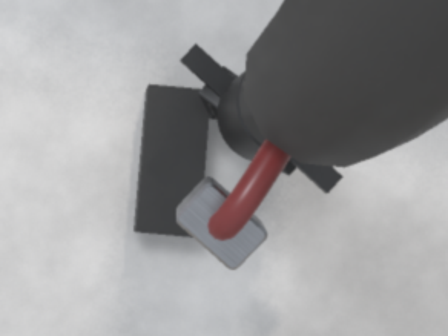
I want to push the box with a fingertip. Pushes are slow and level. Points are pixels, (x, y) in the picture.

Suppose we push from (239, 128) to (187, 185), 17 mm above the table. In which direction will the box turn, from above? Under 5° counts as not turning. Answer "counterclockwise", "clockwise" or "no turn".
clockwise
